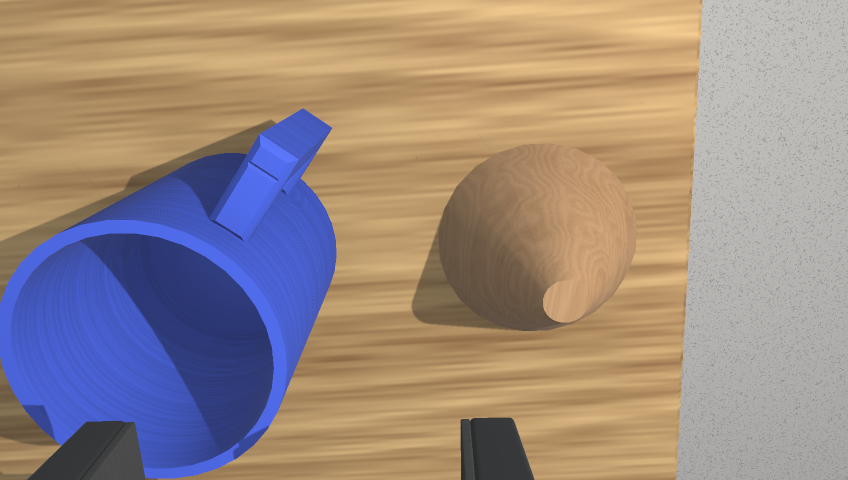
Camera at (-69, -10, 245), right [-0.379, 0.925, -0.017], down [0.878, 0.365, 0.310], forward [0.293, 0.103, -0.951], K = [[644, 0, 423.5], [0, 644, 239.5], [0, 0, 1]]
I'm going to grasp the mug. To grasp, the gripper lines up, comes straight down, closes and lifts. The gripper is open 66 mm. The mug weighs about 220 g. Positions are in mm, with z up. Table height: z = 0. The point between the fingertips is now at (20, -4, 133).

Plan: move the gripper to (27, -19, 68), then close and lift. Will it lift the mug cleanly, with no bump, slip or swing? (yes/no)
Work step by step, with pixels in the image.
Open fingertips: (181, 325) and (397, 323)
Their height above the table: 68 mm
Way in: clear.
The fingers overlap it by 24 mm from their tips.
Width at the pads: 5 mm
Once gripped, the pads press on it about 5° from head-on.
Weight: about 220 g
Center of mass: (216, 271), 34 mm horizontally from the middle of where it's gripped
The pads can hold that.
Answer: yes

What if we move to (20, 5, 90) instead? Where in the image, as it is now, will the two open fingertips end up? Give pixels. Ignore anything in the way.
(241, 370) and (483, 367)

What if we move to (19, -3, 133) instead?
(146, 458) and (464, 456)

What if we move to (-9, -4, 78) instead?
(255, 252) and (495, 248)

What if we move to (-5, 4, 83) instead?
(272, 281) and (516, 278)
